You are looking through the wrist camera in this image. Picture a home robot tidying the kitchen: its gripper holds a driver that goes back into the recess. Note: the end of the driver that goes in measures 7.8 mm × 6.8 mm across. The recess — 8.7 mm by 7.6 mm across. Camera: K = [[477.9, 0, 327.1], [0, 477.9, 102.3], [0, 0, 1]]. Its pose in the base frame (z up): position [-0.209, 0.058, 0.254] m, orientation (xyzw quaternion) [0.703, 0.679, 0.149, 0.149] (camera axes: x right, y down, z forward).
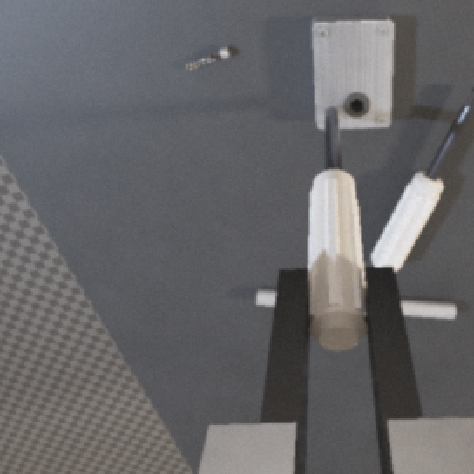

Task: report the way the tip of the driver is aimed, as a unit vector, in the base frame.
[-0.10, 0.00, -1.00]
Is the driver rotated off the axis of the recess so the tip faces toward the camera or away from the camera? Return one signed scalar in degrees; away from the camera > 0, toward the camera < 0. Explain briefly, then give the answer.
If it were straight, the driver would be seen about 25° from end-on
It's seen about 31° from end-on
Its tail end leans 31 - 25 = 6° away from the camera, so its tip points toward the camera
Answer: -6
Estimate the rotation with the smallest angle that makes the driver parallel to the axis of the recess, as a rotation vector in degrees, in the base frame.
[0, -6, 0]
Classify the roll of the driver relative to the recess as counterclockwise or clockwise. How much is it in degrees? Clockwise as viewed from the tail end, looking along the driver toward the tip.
Hard to tell from this view: somewhere between 17° clockwise and 15° counterclockwise. A closer look or another angle would help.
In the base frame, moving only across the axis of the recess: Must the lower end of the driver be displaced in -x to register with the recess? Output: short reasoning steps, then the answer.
Move right ≈ 14.3 mm, along [-0.06, 1.00, 0.00]
Move away from the camera ≈ -1.5 mm, along [1.00, 0.06, 0.00]
x: 14.3 × -0.06 + -1.5 × 1.0 = -2.4 mm
Answer: yes
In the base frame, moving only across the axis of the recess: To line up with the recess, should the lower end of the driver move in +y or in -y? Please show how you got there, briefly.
Move right ≈ 14.3 mm, along [-0.06, 1.00, 0.00]
Move away from the camera ≈ -1.5 mm, along [1.00, 0.06, 0.00]
y: 14.3 × 1.0 + -1.5 × 0.06 = 14.2 mm
Answer: +y
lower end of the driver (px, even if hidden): (331, 111)
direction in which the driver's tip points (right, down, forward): [-0.01, -0.50, 0.87]
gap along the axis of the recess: 1.3 mm
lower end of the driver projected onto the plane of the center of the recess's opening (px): (331, 110)
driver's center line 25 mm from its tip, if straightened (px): (332, 133)
